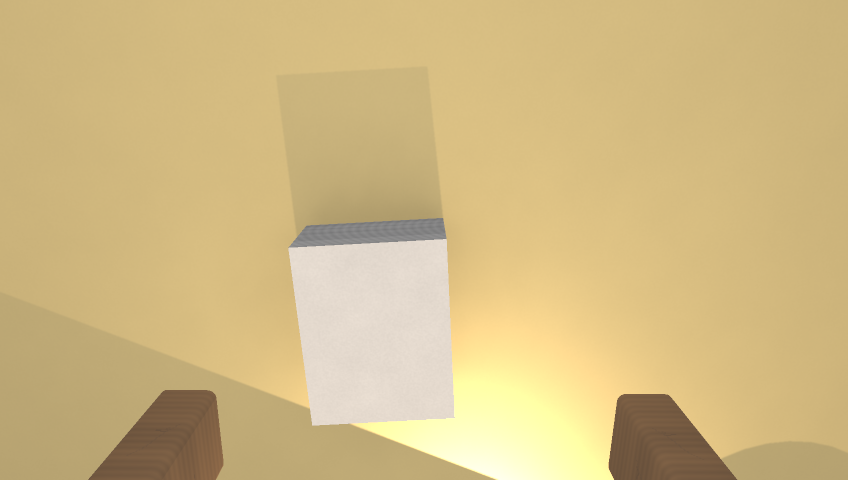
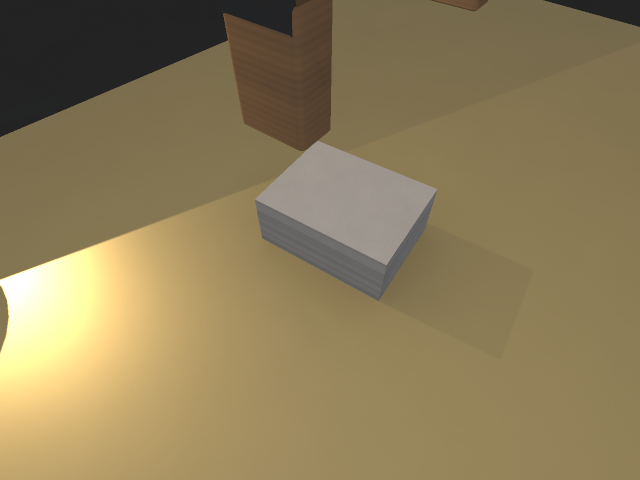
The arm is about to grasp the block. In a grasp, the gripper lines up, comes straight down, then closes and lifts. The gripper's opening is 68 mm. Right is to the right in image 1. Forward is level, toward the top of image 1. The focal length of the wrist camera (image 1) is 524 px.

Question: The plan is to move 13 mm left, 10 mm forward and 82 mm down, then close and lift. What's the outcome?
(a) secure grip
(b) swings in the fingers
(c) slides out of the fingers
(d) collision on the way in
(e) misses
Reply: a
